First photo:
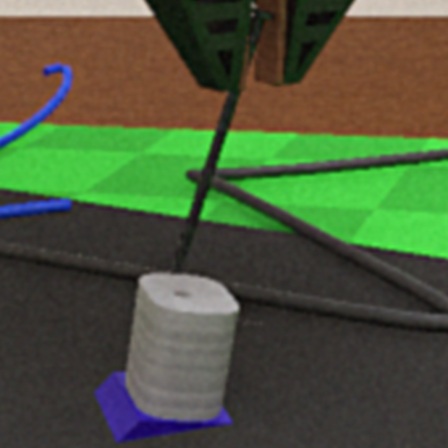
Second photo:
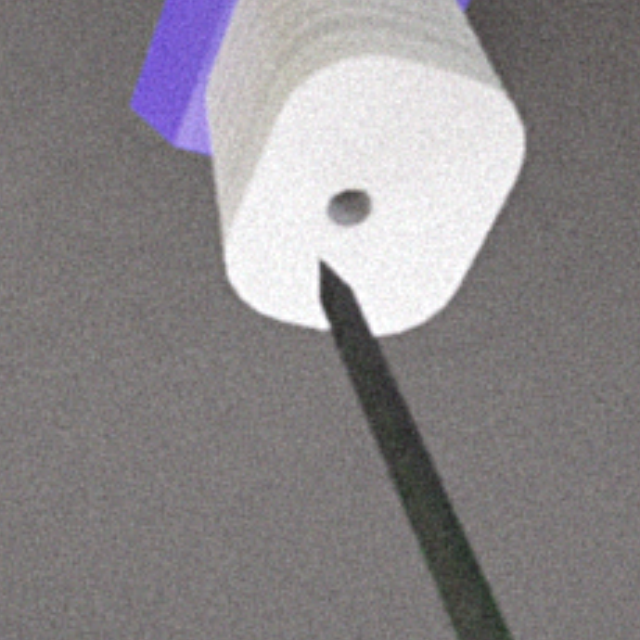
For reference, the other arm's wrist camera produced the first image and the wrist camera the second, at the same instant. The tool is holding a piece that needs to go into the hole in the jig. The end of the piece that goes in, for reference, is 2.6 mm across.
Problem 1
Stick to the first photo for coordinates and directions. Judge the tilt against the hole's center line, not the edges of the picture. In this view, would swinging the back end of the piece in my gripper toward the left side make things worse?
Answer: No

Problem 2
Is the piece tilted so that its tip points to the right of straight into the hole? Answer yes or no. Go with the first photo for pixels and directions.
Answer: no

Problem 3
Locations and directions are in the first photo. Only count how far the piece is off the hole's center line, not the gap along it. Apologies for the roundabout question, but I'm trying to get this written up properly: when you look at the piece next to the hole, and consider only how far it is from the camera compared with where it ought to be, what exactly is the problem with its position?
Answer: It's too close to the camera

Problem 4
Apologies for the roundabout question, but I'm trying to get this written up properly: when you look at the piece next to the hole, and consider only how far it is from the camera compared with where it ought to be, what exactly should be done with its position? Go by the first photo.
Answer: Move it farther from the camera

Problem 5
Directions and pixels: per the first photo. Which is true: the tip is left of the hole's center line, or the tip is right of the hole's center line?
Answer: Left

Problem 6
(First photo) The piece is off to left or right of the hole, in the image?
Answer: Left

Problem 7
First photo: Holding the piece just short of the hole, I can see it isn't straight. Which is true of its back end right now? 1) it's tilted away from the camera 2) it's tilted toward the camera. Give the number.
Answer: 1

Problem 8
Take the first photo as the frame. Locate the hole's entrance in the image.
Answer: (182, 294)

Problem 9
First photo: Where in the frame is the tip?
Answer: (175, 272)

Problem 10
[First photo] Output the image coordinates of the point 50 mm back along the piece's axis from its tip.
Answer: (255, 26)

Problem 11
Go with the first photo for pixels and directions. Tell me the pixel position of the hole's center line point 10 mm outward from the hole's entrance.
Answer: (190, 247)

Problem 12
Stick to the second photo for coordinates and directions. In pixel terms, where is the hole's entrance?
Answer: (351, 210)

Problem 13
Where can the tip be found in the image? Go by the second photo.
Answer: (319, 258)

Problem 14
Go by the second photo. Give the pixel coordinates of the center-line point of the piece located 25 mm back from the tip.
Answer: (450, 558)

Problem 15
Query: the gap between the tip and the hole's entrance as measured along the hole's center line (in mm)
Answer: 5 mm

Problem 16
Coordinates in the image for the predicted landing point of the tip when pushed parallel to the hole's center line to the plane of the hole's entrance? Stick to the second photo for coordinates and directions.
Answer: (310, 217)

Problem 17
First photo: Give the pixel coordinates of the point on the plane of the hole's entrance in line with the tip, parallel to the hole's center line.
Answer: (171, 295)

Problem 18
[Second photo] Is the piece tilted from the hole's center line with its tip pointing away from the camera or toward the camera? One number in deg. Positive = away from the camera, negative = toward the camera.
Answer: -6

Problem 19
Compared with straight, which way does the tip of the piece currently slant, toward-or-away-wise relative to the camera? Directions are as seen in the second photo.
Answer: Toward the camera
